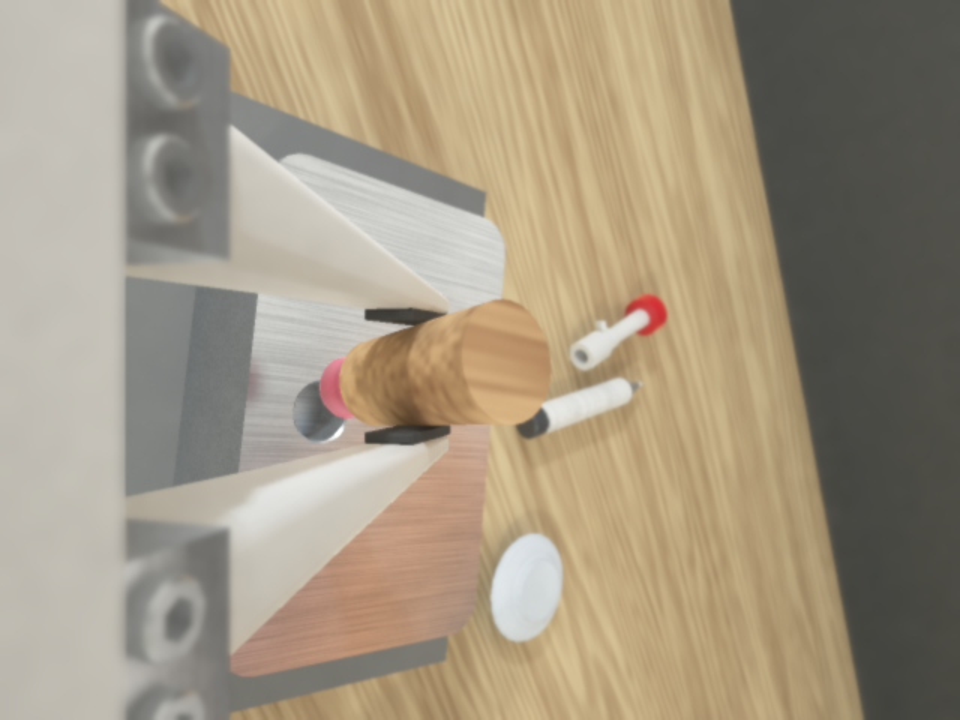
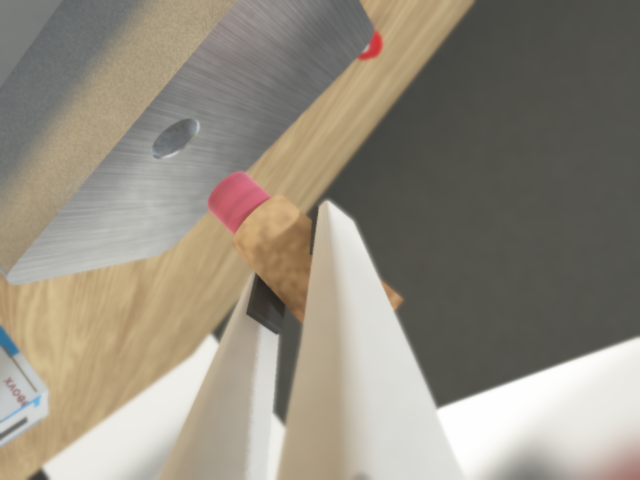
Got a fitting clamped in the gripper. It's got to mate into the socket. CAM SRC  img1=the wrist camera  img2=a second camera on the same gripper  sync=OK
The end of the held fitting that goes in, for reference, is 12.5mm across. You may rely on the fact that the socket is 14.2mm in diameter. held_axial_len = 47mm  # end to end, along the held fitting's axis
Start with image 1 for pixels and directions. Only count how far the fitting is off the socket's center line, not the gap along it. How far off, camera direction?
9.9 mm too close to the camera.
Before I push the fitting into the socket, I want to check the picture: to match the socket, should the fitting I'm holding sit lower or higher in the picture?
lower
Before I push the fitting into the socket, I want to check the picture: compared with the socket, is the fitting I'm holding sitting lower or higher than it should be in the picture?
higher
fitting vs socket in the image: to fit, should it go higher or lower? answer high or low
low
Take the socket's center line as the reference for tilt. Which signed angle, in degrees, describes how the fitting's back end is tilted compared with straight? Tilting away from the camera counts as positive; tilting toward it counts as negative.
-2°
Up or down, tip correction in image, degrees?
Up 7°
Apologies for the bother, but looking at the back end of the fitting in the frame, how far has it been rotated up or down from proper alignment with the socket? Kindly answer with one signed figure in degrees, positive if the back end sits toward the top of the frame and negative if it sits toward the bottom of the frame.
+7°
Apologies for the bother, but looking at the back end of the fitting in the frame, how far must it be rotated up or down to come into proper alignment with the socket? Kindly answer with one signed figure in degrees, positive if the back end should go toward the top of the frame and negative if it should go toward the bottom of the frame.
-7°
